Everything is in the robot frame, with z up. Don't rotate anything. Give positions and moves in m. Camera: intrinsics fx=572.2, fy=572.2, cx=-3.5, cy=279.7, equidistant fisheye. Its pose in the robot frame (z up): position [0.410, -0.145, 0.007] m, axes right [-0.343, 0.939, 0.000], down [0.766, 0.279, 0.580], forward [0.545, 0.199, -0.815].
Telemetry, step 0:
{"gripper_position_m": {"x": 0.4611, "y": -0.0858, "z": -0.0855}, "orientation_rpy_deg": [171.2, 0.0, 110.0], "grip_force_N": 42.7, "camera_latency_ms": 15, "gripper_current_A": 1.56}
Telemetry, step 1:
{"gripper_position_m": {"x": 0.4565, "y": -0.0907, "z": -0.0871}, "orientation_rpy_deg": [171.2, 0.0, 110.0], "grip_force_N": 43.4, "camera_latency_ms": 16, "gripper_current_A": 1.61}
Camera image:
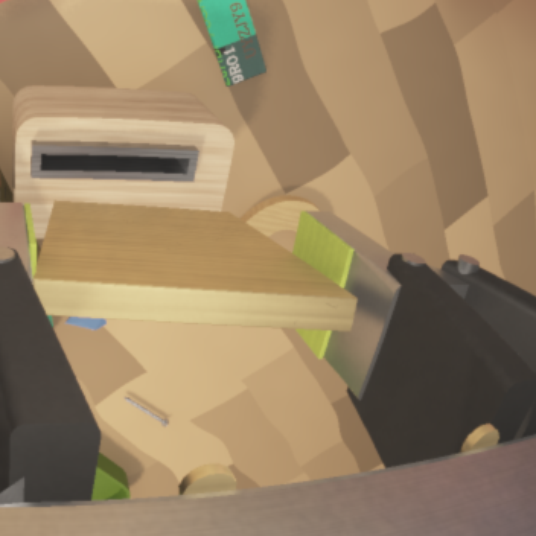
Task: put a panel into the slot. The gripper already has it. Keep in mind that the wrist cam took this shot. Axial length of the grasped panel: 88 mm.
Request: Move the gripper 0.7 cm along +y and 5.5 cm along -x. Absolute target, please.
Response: {"x": 0.4015, "y": -0.0837, "z": -0.0871}
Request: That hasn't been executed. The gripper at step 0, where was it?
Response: {"x": 0.4611, "y": -0.0858, "z": -0.0855}
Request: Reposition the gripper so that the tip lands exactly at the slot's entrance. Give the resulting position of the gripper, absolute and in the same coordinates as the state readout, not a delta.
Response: {"x": 0.4567, "y": -0.0920, "z": -0.1247}
